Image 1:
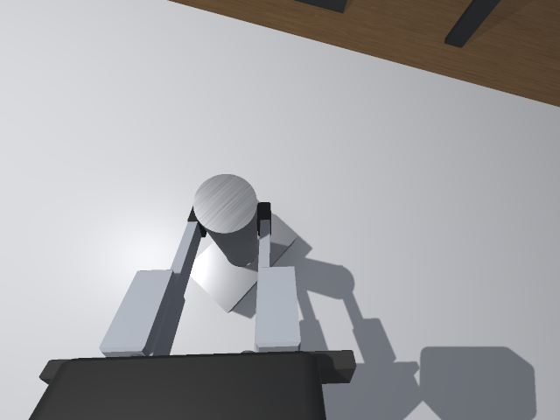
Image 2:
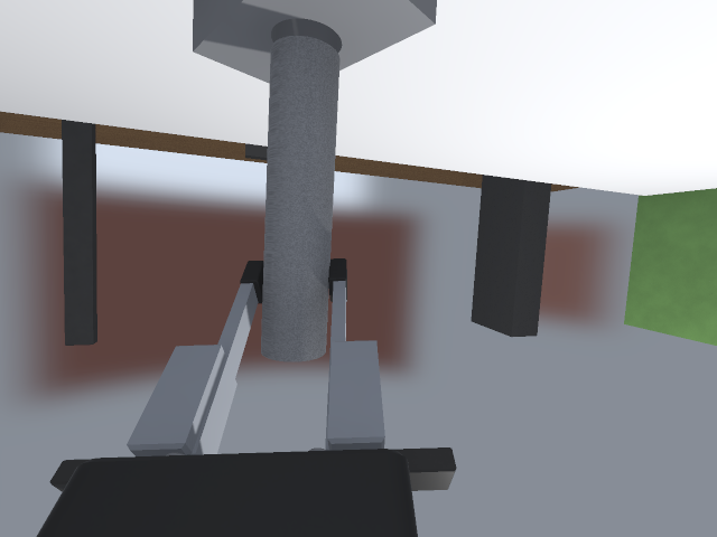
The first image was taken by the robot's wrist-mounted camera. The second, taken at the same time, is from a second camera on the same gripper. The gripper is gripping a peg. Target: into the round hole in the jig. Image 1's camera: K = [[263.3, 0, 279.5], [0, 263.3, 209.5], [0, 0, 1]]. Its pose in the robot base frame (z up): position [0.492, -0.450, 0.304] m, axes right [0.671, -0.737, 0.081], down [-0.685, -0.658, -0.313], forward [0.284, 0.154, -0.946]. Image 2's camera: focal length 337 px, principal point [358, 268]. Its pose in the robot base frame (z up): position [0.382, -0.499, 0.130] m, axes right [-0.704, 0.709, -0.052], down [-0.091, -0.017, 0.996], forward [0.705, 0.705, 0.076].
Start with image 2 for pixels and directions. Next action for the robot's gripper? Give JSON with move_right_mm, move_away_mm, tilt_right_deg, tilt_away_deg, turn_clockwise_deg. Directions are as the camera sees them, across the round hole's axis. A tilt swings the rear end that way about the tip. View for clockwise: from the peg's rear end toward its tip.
{"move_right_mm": 0.2, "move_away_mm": -0.1, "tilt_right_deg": 0, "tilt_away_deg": 0, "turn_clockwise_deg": 0}
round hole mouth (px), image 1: [241, 250]
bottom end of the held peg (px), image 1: [241, 249]
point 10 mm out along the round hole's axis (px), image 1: [240, 249]
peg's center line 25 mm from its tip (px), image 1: [239, 244]
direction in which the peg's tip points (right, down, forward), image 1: [-0.08, 0.31, 0.95]
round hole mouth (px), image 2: [307, 41]
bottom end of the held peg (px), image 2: [305, 56]
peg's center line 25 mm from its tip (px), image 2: [303, 114]
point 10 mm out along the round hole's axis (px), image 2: [306, 65]
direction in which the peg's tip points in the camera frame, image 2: [0.05, -1.00, -0.08]
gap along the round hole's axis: 0.63 cm
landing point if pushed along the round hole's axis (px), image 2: [306, 41]
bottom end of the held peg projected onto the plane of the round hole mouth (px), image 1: [241, 250]
